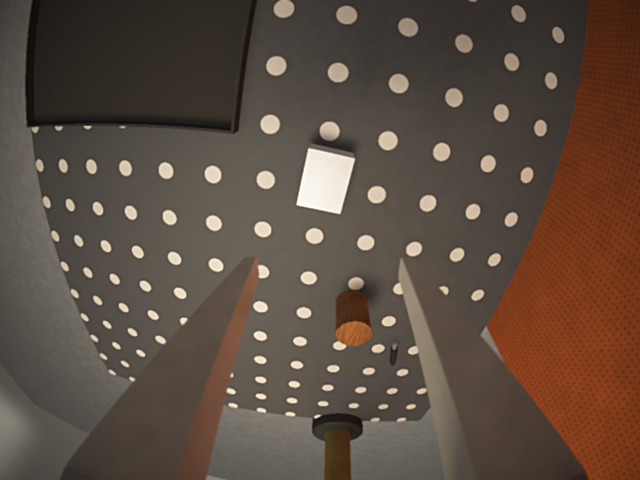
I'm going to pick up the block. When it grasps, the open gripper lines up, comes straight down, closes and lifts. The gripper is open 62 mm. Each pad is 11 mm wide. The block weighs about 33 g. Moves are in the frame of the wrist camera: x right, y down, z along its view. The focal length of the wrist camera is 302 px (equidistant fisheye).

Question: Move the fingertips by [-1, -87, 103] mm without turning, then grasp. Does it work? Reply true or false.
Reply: false

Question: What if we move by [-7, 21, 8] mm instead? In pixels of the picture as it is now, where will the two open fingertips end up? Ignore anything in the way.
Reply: [248, 307] and [379, 309]

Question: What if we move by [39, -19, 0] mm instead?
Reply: [346, 223] and [476, 225]

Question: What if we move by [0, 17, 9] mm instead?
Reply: [262, 300] and [393, 301]

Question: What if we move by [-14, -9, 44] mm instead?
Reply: [250, 243] and [356, 243]
